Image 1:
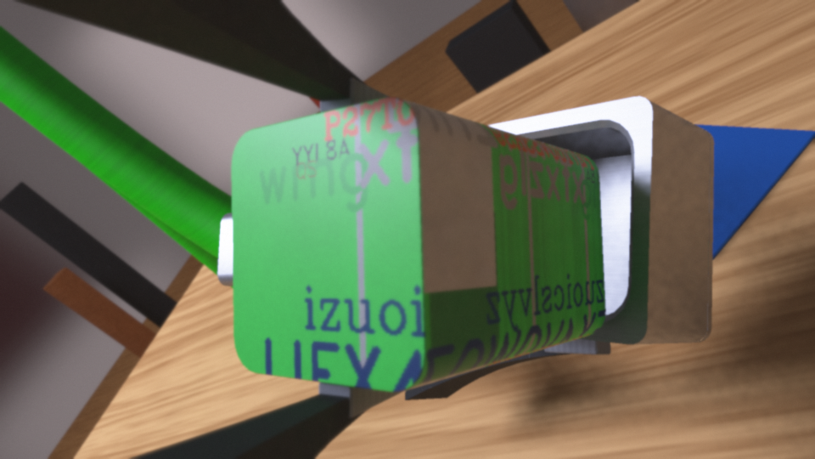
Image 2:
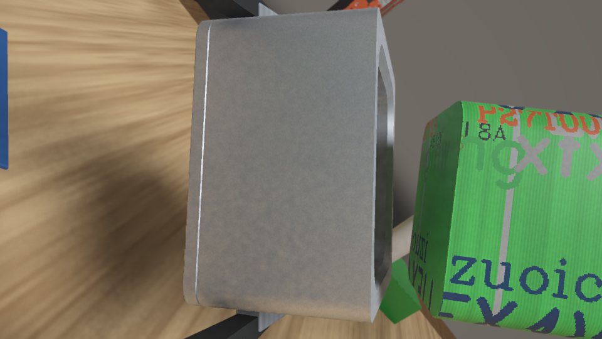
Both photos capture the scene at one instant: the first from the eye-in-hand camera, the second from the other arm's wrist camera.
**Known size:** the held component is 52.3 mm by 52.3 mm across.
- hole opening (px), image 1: [543, 222]
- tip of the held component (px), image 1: [518, 246]
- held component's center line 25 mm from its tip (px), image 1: [476, 246]
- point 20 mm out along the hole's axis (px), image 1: [503, 214]
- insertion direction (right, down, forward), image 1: [0.73, 0.11, 0.67]
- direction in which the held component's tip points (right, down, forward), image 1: [0.61, 0.03, 0.79]
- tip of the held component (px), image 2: [430, 204]
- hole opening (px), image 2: [386, 171]
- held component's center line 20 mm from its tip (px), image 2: [502, 213]
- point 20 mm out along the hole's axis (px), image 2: [458, 172]
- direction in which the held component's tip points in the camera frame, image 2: [-0.99, -0.12, 0.09]
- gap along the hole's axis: 12.4 mm
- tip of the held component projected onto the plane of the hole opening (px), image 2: [385, 202]
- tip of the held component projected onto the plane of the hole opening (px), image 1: [542, 250]

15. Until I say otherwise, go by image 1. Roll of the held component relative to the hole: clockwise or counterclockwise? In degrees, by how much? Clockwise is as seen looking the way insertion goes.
2° counterclockwise

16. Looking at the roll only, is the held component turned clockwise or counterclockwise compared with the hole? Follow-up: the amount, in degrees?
2° counterclockwise

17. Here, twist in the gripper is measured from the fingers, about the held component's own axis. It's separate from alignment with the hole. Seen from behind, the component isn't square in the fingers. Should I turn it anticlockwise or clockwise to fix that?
clockwise

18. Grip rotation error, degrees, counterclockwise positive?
+2°

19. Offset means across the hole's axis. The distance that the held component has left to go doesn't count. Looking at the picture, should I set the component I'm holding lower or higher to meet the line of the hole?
higher

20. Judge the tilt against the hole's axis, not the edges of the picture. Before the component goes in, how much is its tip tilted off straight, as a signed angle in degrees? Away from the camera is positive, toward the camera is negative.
+11°

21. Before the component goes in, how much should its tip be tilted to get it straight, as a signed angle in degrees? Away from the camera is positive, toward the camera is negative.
-11°

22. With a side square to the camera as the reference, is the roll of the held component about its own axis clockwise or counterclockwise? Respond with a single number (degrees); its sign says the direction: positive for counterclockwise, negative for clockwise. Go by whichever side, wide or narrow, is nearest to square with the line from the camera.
2

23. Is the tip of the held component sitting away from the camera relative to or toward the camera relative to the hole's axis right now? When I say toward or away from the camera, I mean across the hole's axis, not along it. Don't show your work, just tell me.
toward

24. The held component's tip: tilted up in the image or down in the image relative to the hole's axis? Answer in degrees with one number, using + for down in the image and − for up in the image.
-4

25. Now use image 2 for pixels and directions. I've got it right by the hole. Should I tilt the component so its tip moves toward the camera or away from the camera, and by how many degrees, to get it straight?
Tip away from the camera, 10°

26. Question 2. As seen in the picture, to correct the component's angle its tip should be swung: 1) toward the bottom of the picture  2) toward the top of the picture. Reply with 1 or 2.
1
